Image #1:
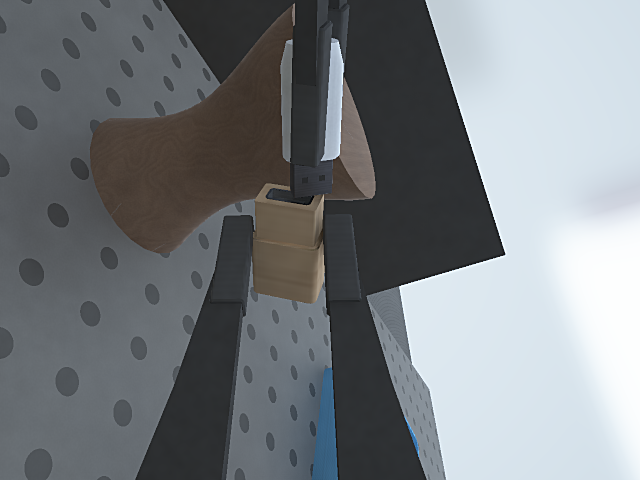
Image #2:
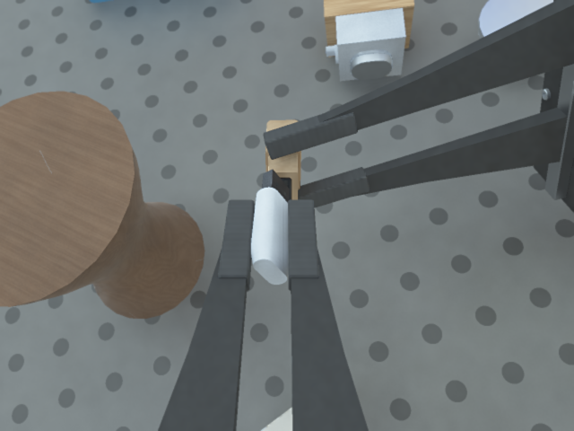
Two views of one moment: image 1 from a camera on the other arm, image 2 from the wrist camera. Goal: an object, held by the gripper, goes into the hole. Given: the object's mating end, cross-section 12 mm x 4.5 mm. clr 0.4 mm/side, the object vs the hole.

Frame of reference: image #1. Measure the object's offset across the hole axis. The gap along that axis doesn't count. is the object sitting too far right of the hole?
yes
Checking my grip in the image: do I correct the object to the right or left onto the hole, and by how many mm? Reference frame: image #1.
Left, 6.4 mm
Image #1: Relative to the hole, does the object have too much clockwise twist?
No.
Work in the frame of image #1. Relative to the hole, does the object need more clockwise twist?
Yes.
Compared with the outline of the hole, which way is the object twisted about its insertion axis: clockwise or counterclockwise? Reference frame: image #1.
It's twisted counterclockwise.
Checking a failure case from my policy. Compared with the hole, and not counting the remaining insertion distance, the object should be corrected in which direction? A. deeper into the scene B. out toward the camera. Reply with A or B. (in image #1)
B
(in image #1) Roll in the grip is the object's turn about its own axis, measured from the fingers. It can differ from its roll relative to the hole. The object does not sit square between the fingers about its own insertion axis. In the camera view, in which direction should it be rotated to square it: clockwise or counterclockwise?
Clockwise
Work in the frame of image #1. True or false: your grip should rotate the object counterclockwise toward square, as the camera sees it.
False
